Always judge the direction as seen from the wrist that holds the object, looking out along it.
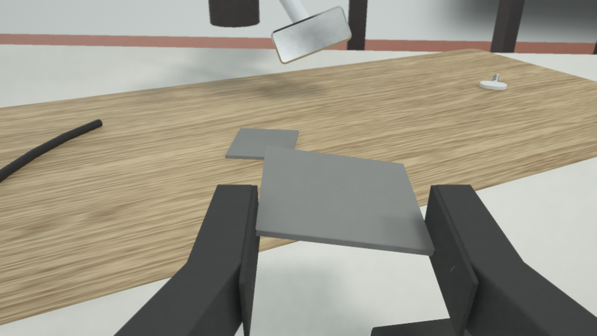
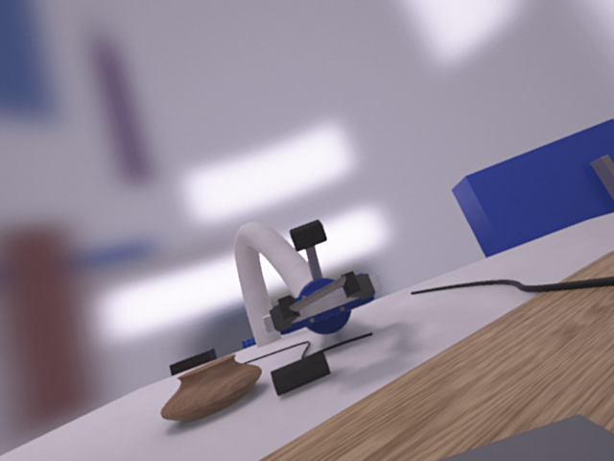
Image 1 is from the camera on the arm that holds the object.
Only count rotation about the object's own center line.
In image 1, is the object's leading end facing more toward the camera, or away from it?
away
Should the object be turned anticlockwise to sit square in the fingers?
yes
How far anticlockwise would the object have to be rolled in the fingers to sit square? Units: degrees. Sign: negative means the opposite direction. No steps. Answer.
+8.7
